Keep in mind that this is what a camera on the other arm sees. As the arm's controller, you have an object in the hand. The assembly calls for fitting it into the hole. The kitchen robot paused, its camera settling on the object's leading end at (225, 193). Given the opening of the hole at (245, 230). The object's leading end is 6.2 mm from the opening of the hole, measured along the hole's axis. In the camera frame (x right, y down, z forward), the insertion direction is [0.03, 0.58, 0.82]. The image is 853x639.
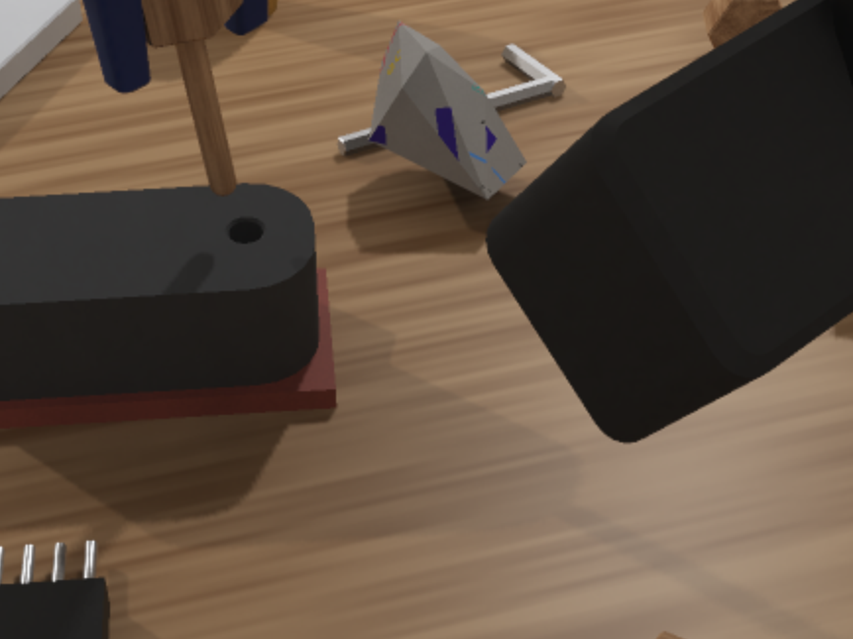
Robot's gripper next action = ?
Tilt the object's tail end 7 degrees to the right and 3 degrees toward the viewer, pivoting on its tip. Move the object 2.9 mm to the right and 2.4 mm toward the viewer. Then guide it straight in.
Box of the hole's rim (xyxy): [228, 218, 262, 241]
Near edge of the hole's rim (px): (246, 241)
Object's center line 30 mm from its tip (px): (187, 32)
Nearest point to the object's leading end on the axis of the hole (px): (242, 200)
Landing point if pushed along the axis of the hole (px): (228, 222)
